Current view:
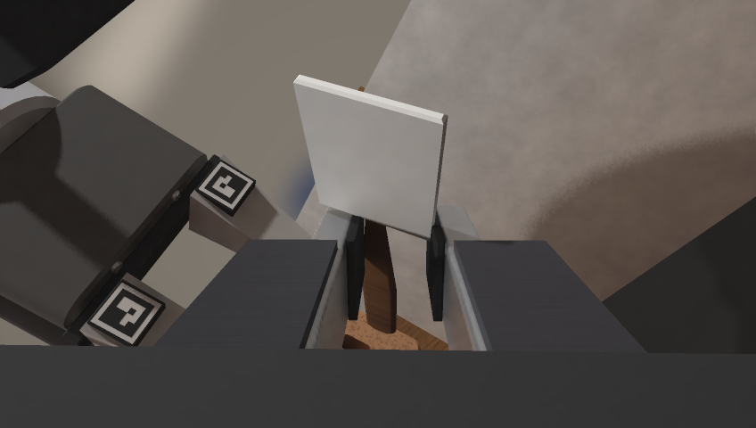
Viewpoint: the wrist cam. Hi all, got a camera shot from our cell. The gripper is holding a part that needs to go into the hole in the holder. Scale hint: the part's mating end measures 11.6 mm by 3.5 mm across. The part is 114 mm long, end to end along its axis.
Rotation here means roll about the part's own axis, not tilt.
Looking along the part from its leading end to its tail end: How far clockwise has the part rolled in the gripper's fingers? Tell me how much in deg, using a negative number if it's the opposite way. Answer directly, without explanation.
-22
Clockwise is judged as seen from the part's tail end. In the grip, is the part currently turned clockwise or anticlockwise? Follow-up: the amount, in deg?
22° clockwise
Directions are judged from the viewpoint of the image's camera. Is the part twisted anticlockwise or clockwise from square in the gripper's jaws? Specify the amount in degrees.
22° clockwise
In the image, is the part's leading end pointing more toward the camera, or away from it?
Away
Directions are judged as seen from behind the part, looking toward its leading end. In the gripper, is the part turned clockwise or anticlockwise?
Clockwise
